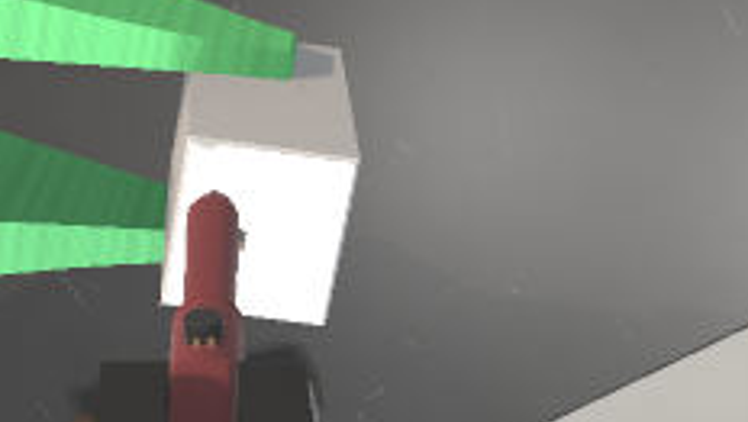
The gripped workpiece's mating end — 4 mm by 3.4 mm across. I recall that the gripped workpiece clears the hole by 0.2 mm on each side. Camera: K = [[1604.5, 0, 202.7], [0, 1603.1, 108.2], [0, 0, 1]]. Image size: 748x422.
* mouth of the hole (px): (229, 239)
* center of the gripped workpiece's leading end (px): (214, 206)
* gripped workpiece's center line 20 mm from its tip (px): (210, 288)
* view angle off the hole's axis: 29°
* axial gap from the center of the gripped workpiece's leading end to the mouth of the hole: 8.1 mm
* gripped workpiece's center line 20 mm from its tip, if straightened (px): (213, 305)
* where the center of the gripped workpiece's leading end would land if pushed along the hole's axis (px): (214, 171)
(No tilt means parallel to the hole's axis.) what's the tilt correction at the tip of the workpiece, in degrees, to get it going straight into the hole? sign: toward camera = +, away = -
+5°
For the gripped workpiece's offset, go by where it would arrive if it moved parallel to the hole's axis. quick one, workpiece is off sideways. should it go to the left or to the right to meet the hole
to the right
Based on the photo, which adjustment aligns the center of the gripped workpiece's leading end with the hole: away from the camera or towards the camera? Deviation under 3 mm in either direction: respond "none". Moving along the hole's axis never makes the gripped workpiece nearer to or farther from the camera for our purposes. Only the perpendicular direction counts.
away
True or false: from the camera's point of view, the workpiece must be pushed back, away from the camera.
True
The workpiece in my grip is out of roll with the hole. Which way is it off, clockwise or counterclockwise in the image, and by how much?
Counterclockwise, by 12°.
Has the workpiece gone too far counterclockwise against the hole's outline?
Yes
